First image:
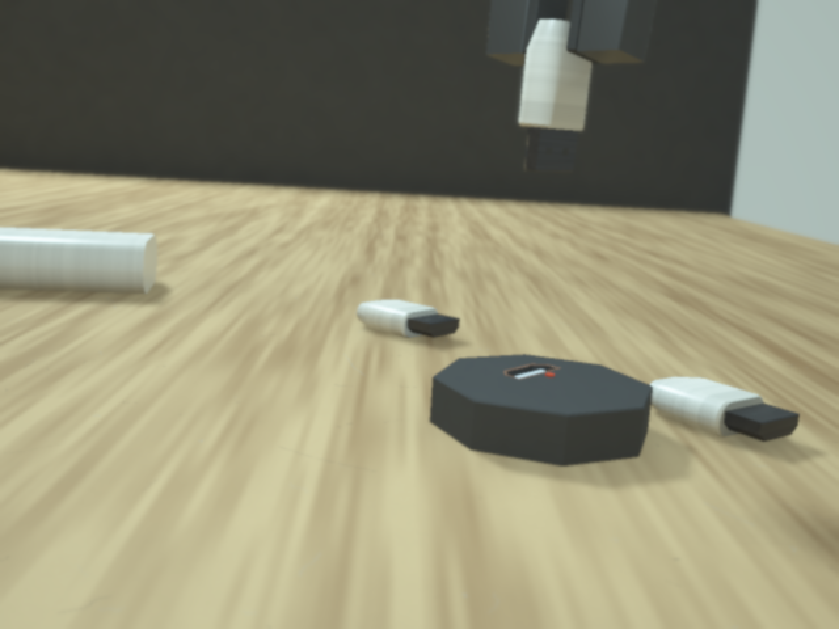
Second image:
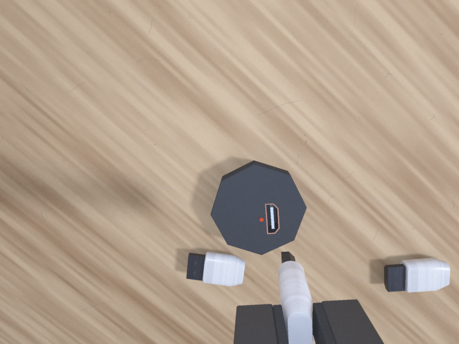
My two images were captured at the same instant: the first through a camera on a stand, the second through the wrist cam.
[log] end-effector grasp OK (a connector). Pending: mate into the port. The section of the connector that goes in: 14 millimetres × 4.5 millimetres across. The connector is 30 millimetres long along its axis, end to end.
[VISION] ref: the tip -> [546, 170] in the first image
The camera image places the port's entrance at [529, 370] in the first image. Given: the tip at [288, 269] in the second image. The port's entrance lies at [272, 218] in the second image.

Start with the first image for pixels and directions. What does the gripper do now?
Move the connector 3 mm toward the camera. Then push it straight in.
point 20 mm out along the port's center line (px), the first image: [537, 280]
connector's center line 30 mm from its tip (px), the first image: [563, 24]
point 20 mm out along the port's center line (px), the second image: [276, 236]
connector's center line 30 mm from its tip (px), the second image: [300, 332]
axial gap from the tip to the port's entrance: 43 mm
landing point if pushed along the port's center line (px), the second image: [276, 222]
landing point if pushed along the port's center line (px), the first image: [528, 367]
